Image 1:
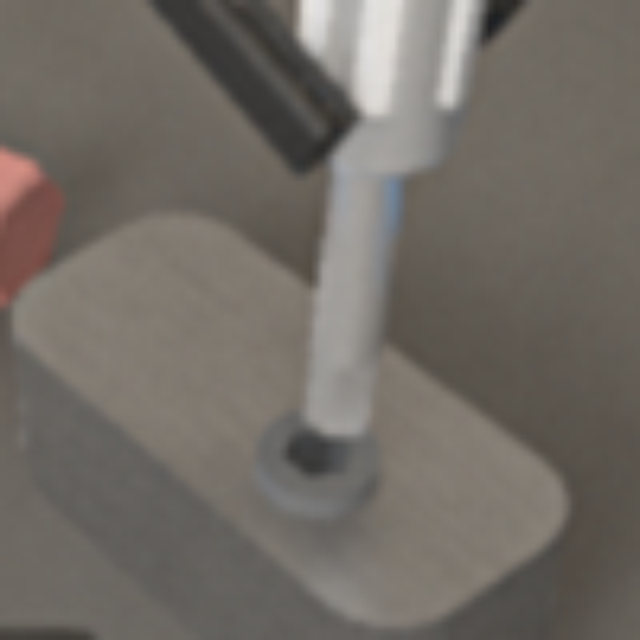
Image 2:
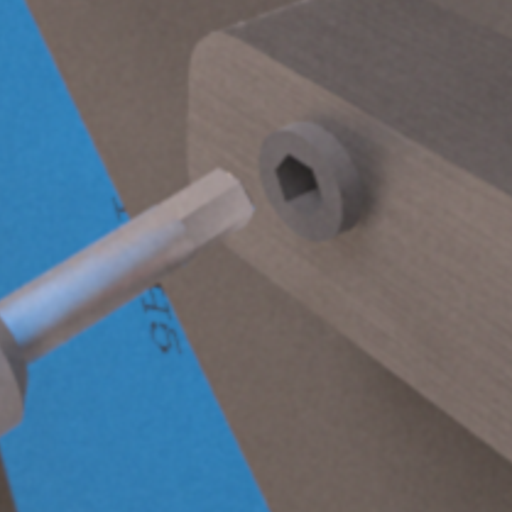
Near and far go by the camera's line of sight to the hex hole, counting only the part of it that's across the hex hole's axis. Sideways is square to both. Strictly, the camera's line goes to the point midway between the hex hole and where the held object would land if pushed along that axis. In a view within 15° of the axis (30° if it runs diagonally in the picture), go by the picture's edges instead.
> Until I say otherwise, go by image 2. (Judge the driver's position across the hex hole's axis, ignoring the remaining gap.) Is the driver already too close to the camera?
No
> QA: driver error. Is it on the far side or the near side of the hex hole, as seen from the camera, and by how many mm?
Far side, 2.0 mm
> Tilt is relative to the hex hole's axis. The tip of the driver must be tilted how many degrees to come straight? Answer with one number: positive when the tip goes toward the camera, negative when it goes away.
-4°
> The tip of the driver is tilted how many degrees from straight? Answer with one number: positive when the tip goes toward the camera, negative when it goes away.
+4°
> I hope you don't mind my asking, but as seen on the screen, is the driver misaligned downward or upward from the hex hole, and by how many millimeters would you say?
Upward, 2.1 mm
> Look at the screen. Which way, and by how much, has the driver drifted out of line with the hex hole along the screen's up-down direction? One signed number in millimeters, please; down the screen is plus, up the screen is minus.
-2.1 mm
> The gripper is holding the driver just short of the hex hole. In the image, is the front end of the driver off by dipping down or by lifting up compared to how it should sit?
up
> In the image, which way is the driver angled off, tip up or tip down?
Tip up
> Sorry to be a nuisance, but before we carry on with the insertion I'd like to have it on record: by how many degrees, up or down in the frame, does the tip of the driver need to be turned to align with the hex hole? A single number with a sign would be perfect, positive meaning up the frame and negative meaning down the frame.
-7°
